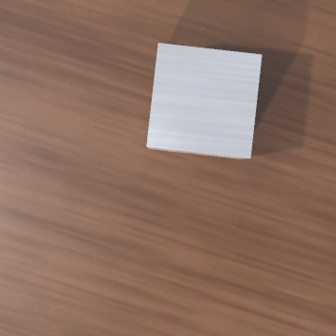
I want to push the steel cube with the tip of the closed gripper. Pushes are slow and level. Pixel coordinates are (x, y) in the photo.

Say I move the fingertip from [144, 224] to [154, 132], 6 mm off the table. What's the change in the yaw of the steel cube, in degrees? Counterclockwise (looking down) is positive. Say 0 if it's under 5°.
-16

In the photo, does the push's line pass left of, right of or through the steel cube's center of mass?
Left of it

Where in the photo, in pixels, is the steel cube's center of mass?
[201, 105]
